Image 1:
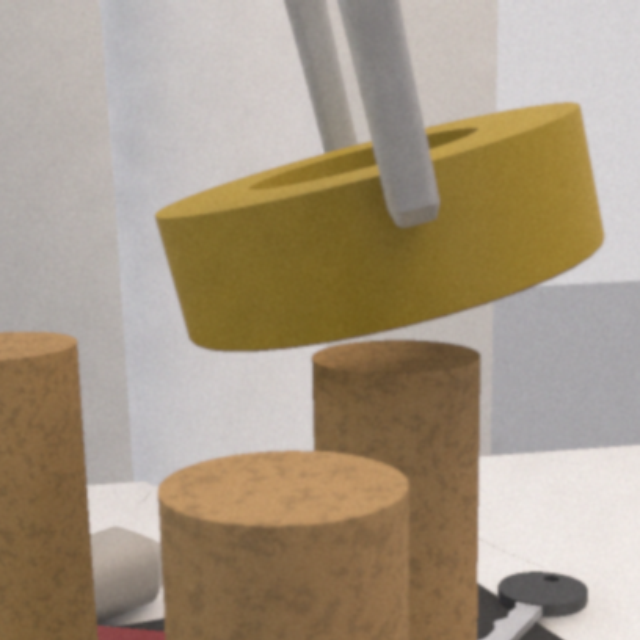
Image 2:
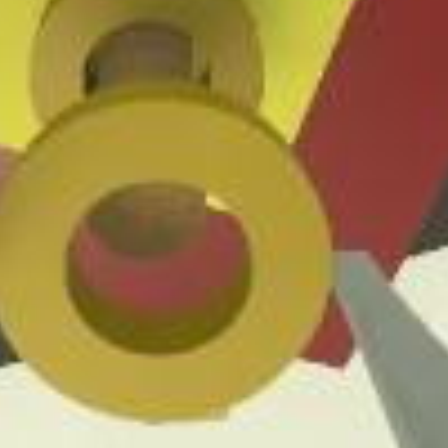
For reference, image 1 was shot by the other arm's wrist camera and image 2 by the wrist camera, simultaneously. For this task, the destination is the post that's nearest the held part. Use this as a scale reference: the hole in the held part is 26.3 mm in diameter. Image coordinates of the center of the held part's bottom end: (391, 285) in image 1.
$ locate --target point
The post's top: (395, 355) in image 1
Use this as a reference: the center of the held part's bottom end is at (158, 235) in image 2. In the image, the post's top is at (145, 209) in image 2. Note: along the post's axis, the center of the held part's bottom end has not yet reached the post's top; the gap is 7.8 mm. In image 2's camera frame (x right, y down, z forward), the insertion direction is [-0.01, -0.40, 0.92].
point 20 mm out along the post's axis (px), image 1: (395, 178)

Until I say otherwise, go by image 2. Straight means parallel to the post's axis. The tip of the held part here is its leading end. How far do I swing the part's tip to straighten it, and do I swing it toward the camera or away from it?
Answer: 13°, toward the camera

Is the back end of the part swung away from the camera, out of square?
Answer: No

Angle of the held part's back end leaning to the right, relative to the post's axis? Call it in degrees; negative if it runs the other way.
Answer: 0
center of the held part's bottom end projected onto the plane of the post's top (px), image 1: (391, 351)
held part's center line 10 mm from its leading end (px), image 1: (371, 200)
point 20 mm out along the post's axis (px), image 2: (144, 282)
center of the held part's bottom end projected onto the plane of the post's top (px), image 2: (158, 209)

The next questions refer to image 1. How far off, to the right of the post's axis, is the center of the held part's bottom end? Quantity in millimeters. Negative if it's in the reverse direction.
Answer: -0.4

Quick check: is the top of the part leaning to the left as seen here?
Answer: Yes.

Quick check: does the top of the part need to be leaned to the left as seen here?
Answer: No.
